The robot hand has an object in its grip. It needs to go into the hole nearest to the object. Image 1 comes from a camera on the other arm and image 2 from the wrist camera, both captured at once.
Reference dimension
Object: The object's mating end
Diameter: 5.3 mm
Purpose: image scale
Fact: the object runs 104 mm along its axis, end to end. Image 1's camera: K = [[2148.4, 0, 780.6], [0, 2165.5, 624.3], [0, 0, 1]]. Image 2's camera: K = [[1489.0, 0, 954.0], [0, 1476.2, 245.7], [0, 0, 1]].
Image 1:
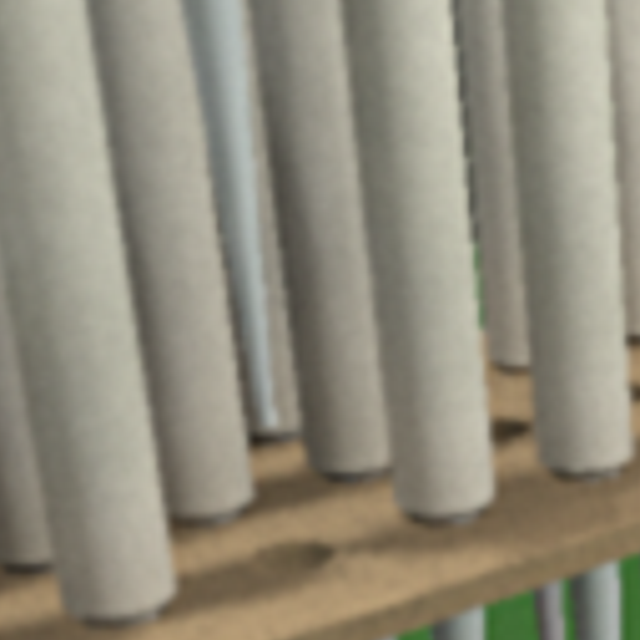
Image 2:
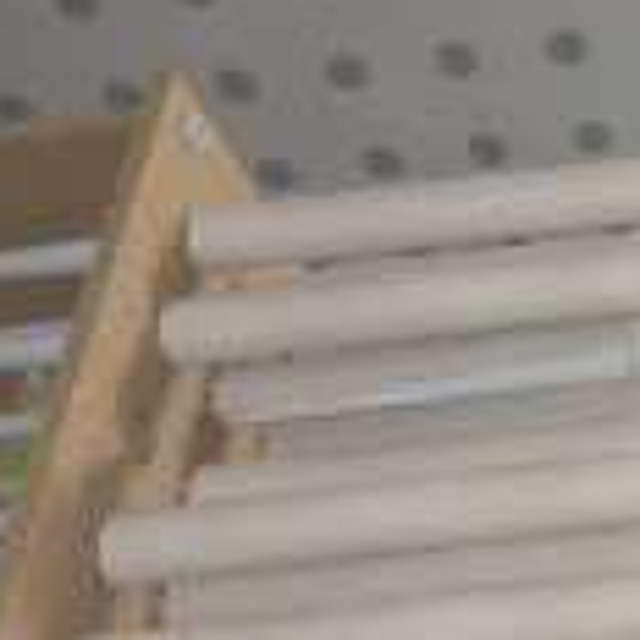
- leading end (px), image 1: [267, 425]
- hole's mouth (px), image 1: [291, 556]
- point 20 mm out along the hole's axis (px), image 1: [257, 297]
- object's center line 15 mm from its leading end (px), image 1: [240, 224]
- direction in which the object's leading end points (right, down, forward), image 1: [0.02, 0.90, 0.44]
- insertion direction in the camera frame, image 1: [0.03, 0.91, 0.40]
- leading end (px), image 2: [238, 420]
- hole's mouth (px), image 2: [140, 438]
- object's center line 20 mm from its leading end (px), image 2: [418, 392]
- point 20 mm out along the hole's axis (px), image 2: [323, 416]
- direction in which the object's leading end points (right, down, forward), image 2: [-0.99, 0.15, -0.01]
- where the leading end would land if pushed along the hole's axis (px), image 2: [141, 431]
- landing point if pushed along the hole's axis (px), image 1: [285, 560]
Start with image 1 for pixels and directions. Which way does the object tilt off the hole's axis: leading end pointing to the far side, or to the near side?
far side
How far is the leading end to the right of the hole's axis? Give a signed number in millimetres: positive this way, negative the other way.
0
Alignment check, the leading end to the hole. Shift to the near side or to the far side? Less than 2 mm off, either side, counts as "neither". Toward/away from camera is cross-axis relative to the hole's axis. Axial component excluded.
neither
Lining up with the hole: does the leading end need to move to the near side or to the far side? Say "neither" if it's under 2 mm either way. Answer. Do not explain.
neither
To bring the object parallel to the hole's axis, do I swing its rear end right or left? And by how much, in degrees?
0°
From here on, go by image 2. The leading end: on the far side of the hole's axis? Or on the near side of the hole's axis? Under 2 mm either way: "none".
none
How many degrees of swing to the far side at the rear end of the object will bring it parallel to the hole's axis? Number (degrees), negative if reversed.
1
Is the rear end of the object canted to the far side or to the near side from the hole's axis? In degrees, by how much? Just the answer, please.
1° to the near side
